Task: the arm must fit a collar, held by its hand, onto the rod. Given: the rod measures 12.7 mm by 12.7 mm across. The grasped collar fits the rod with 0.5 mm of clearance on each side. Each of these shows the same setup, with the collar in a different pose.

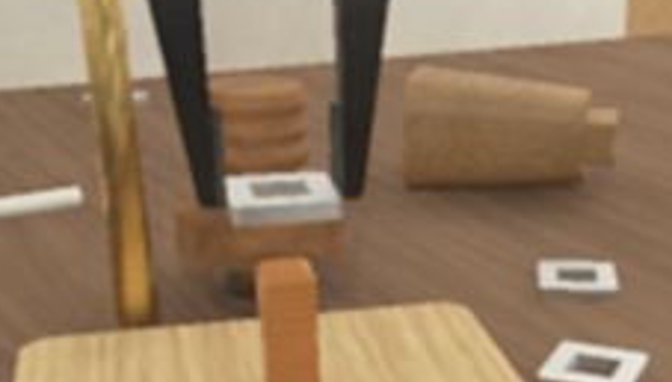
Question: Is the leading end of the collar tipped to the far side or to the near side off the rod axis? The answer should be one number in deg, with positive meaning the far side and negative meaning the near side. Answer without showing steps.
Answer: 0
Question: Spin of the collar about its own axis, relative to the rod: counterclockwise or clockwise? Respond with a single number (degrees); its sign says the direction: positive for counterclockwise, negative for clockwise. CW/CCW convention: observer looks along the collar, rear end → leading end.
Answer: 0
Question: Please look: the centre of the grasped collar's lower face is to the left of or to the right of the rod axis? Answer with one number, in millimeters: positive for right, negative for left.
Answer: 0.0
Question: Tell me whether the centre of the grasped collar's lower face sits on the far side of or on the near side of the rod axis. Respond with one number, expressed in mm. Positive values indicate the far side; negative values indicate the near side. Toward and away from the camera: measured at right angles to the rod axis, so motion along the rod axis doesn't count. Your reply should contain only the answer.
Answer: 0.0
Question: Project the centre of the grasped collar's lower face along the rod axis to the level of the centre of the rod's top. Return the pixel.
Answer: [284, 265]
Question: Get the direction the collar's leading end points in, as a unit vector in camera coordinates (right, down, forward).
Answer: [-0.03, 0.90, 0.43]

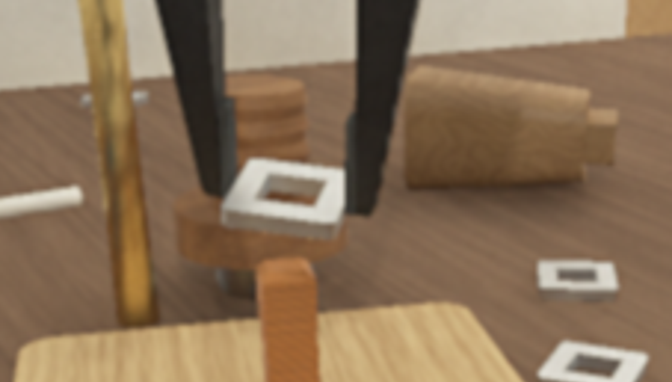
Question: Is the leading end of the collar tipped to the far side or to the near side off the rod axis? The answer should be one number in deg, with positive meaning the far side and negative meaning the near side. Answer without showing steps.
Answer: 12
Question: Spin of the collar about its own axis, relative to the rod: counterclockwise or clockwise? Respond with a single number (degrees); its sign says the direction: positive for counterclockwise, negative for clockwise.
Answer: -22
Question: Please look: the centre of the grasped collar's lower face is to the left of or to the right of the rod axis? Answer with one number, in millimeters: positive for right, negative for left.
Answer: 2.3
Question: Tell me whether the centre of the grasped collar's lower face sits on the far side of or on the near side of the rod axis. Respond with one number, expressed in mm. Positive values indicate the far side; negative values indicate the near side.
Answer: -15.0
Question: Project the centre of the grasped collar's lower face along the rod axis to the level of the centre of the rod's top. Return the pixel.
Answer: [296, 286]
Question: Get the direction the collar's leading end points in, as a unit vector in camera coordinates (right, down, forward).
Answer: [-0.10, 0.80, 0.59]

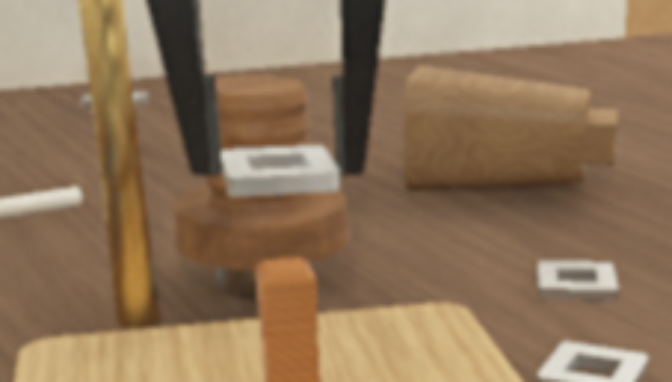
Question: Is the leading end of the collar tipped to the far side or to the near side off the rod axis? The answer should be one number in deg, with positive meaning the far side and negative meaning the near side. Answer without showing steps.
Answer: 0
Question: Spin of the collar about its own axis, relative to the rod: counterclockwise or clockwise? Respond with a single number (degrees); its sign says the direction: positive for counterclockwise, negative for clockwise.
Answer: 0
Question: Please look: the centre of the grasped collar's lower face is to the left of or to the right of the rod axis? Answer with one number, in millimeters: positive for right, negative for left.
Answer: -0.1
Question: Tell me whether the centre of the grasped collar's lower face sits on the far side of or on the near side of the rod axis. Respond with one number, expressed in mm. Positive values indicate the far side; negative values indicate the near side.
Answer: 0.0
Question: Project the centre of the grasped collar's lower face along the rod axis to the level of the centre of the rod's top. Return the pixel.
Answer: [284, 265]
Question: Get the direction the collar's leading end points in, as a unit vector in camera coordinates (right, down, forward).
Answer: [-0.03, 0.91, 0.42]

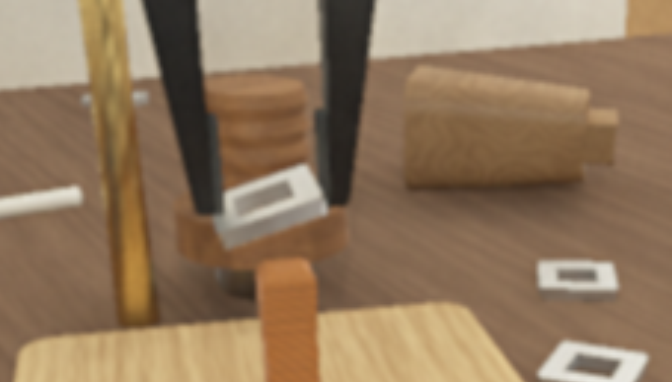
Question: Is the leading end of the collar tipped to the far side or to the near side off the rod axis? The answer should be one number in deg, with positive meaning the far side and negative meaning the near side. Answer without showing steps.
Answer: 4
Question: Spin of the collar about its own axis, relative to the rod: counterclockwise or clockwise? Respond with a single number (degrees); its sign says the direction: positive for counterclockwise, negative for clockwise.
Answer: 0
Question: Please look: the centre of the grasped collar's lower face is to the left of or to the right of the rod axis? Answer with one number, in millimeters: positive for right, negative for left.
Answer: -2.7
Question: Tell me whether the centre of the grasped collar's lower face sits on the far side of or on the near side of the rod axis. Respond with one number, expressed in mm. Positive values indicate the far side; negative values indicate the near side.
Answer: -4.6
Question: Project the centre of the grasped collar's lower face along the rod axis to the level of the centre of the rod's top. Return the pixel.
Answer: [273, 272]
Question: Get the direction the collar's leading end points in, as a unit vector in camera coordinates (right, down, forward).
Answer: [0.24, 0.82, 0.52]

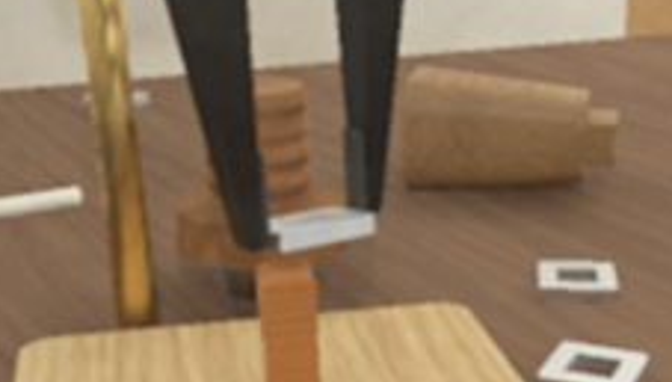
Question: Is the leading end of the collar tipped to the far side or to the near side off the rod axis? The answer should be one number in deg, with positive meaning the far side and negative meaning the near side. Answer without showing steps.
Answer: -9
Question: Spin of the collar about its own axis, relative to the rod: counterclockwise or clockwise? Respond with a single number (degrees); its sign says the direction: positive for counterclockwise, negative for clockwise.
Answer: 15
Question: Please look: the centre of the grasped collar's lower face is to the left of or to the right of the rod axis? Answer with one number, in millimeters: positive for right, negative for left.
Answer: 6.6
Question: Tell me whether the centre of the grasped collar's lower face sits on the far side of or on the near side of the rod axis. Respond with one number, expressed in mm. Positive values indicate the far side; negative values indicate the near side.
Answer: 3.1
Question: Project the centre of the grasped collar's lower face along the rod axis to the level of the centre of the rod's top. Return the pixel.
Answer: [312, 260]
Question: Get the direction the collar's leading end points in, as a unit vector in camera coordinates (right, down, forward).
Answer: [0.11, 0.95, 0.29]

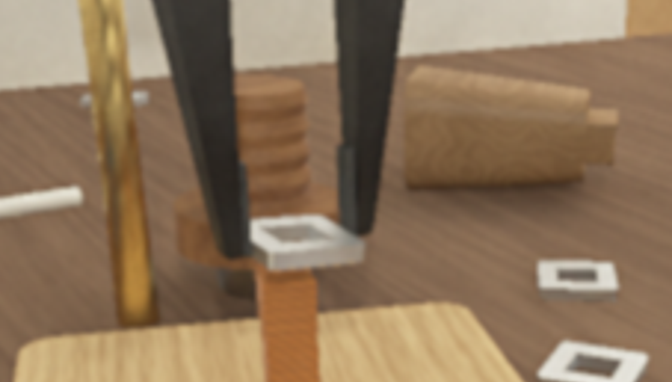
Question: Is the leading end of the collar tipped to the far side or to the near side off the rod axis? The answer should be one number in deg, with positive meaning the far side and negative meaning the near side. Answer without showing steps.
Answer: -1
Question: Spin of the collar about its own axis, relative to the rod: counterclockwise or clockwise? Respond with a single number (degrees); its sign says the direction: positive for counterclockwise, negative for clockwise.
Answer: 18
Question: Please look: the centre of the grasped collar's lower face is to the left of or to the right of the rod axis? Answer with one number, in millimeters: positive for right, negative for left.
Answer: 2.8
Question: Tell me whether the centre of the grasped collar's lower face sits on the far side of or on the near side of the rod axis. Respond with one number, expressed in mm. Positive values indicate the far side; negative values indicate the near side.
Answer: -0.7
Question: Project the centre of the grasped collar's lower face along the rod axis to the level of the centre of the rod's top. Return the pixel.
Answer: [296, 265]
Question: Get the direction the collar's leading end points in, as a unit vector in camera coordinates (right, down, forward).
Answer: [-0.11, 0.91, 0.39]

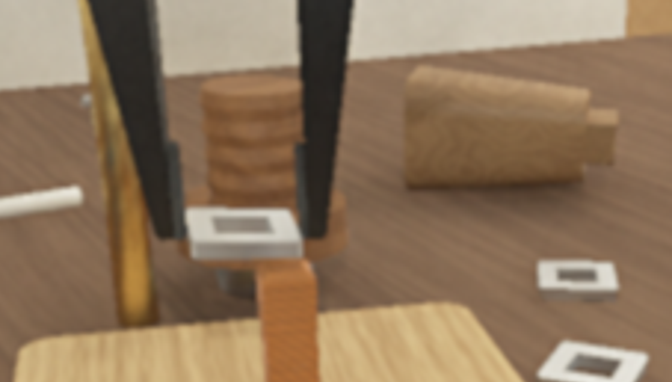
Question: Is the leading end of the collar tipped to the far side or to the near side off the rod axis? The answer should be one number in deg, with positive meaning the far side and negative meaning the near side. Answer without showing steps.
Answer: 0
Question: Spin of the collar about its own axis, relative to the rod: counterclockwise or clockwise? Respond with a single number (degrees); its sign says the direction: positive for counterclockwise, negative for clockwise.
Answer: 0
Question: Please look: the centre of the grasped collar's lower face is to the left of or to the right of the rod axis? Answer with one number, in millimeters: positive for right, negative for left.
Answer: -9.6
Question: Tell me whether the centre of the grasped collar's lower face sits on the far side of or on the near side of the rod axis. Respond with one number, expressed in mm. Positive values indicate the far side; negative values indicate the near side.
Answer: -0.3
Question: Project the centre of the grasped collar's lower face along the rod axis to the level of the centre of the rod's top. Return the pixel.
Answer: [244, 267]
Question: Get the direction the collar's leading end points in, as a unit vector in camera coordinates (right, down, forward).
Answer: [-0.10, 0.91, 0.40]

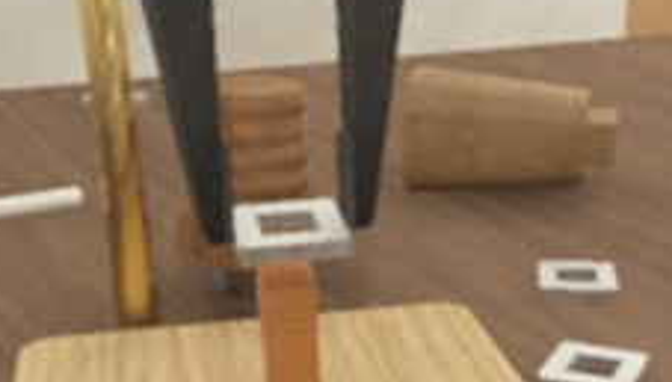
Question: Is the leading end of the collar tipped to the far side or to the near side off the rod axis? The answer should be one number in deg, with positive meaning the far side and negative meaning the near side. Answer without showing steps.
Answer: 5
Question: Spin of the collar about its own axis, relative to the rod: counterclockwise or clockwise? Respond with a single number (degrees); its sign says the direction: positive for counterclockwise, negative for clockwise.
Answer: 0
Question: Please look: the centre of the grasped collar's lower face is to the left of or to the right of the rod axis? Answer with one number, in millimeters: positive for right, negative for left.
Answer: 1.3
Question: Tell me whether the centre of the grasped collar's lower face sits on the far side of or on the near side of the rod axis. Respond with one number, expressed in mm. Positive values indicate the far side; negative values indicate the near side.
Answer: -9.5
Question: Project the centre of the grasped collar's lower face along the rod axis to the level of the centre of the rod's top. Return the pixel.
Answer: [291, 278]
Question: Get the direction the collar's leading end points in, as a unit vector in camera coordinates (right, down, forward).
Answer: [-0.03, 0.87, 0.50]
